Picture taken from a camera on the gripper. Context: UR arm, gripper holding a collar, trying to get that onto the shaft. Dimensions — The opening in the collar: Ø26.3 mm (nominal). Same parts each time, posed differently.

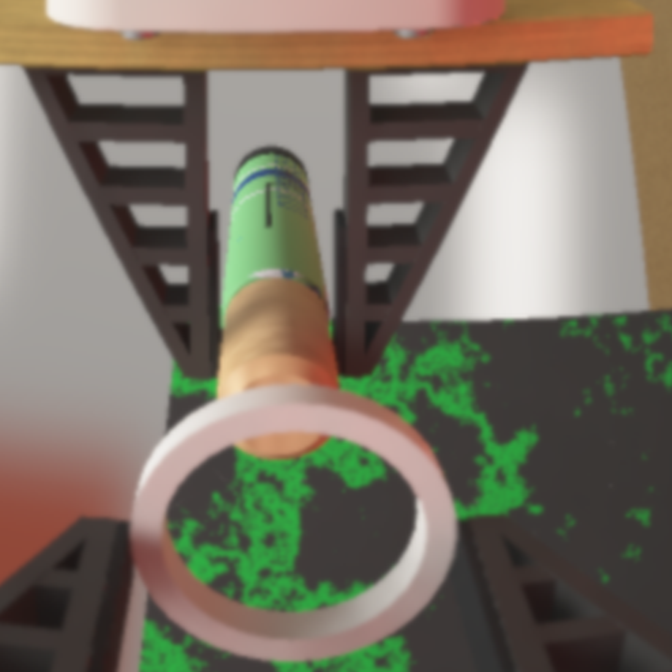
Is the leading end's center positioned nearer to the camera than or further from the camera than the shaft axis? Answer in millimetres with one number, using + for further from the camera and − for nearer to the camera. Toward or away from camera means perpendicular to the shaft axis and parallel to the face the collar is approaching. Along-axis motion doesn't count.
-2.2
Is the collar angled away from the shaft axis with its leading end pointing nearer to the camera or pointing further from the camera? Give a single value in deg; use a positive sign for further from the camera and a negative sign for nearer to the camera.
4
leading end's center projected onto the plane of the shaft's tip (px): (286, 400)

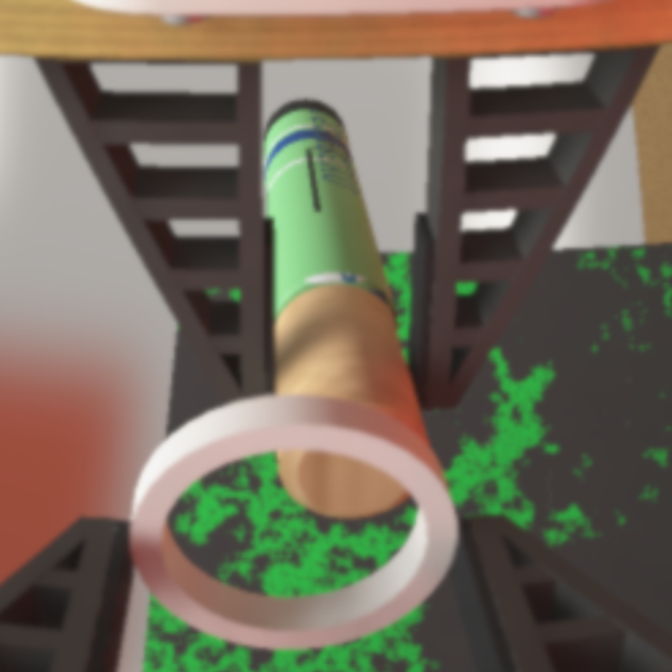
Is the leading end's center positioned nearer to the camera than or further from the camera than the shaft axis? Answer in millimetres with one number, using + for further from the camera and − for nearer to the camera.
1.5
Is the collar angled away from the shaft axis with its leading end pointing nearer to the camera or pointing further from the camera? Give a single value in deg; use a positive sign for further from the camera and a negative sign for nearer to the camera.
-2
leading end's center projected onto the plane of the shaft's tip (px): (291, 489)

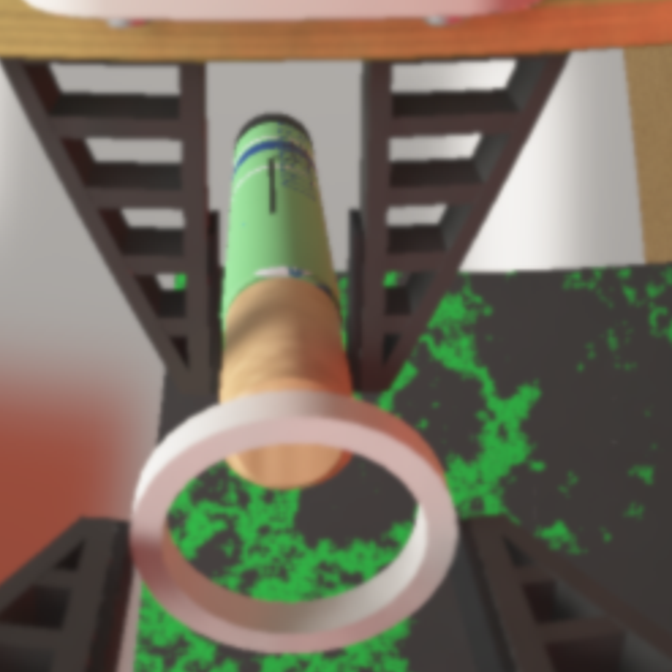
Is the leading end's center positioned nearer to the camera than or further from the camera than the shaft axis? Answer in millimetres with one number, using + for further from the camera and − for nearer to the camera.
0.0
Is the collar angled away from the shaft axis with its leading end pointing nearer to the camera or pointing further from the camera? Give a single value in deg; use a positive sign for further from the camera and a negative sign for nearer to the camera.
0
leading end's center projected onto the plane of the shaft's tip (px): (288, 444)

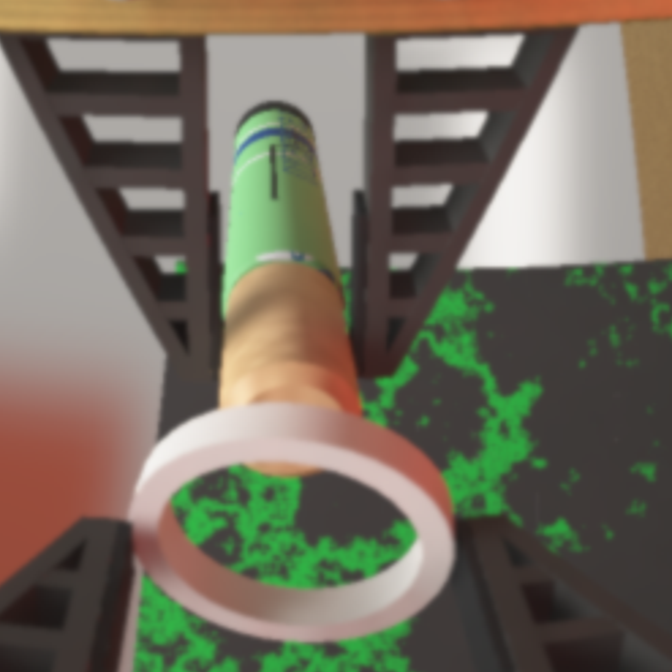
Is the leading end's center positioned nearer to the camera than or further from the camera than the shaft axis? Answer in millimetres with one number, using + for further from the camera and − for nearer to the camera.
2.8
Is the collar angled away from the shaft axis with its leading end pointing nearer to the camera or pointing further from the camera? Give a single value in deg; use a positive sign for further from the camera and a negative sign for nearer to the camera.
-9
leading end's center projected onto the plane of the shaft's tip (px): (291, 449)

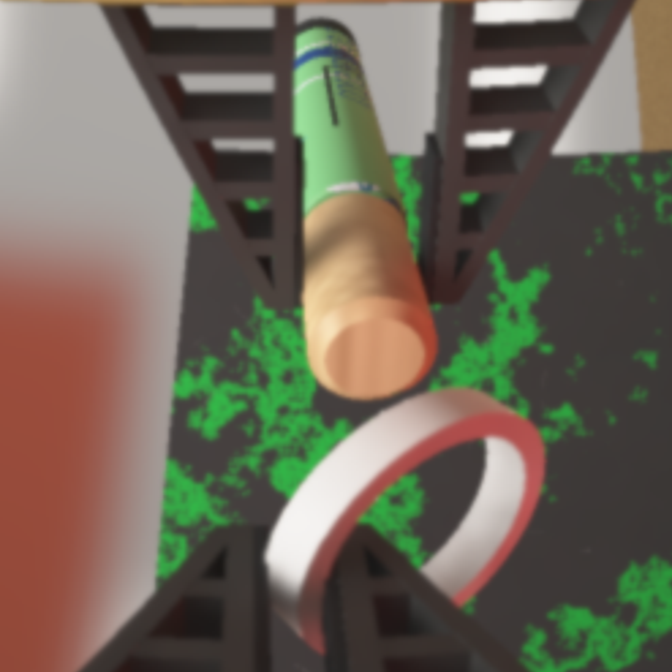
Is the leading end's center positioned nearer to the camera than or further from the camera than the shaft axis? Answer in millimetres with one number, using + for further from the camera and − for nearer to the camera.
1.7
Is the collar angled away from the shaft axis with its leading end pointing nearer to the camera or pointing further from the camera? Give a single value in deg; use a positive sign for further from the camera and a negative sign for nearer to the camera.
-7
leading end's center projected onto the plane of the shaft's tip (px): (369, 369)

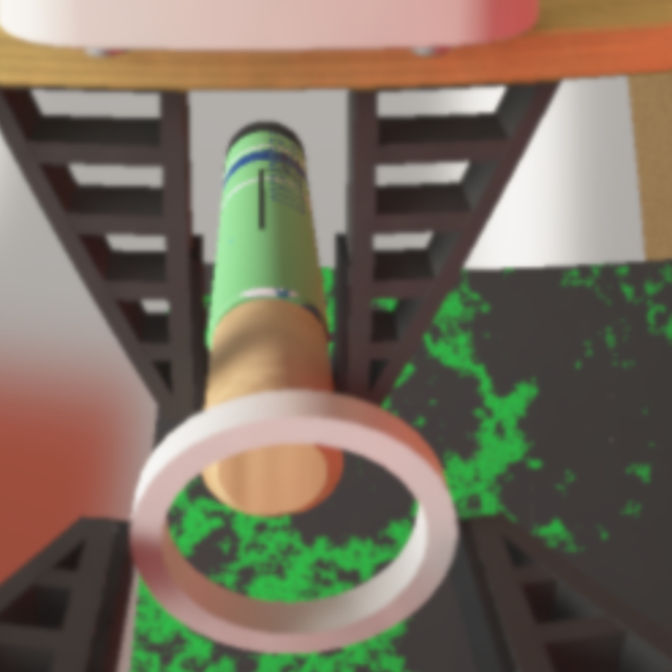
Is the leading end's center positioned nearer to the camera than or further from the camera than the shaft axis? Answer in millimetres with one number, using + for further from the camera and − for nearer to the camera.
-2.6
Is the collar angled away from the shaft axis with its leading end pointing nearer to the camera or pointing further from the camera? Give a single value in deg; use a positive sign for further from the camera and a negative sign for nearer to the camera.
1
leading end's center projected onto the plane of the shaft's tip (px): (289, 455)

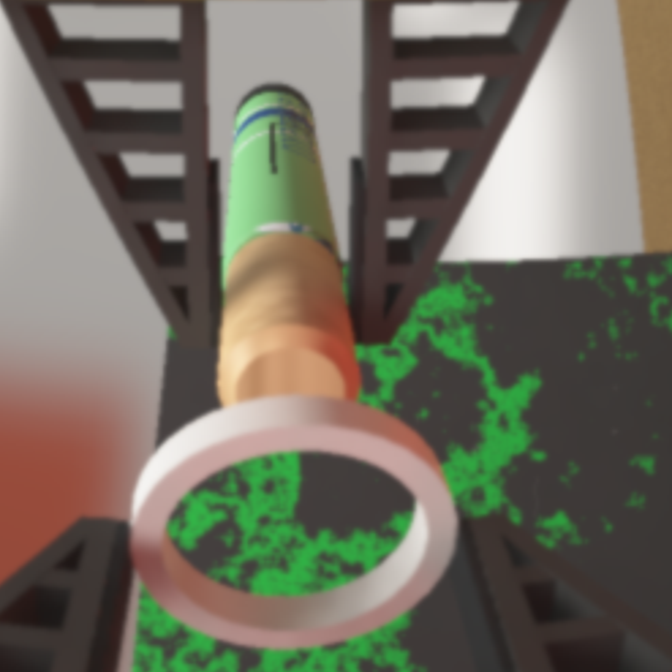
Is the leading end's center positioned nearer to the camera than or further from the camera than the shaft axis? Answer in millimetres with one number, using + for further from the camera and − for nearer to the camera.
6.7
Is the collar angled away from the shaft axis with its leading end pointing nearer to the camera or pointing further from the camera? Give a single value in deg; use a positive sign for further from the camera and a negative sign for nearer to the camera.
-4
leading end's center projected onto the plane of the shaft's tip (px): (287, 440)

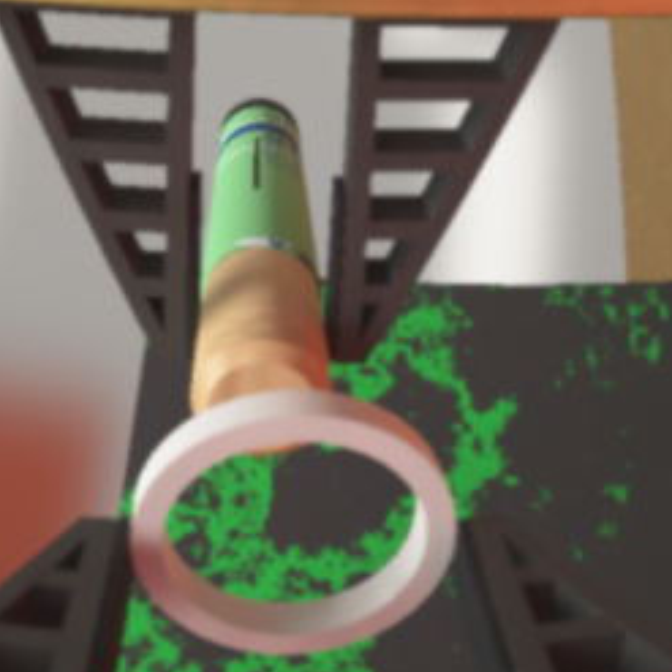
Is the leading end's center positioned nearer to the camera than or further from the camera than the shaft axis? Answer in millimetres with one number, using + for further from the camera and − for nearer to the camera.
5.4
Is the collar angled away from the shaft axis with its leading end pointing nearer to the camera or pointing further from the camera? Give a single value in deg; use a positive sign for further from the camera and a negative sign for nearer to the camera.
0
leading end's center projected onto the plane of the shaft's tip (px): (287, 444)
